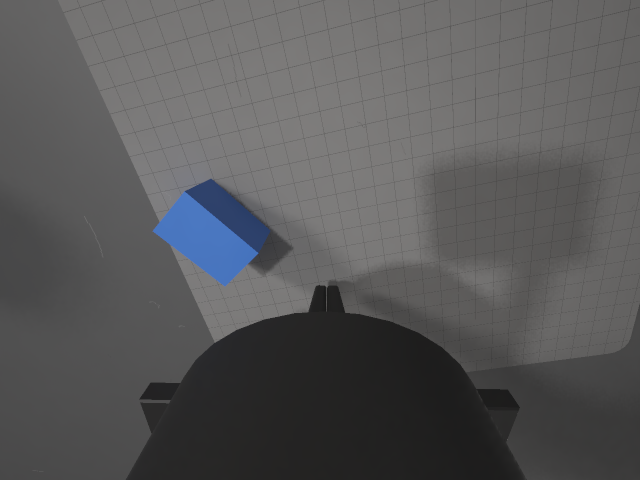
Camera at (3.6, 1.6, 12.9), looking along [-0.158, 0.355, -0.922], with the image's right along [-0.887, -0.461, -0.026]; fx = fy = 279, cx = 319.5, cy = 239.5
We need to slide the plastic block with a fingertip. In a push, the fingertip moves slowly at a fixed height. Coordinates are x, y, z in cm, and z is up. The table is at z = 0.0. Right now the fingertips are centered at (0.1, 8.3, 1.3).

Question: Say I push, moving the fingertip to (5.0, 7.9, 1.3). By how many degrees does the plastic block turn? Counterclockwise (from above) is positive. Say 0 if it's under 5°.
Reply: 0

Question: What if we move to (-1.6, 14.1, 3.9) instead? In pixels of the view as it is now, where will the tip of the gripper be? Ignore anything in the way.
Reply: (300, 424)

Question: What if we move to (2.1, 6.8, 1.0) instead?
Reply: (303, 247)
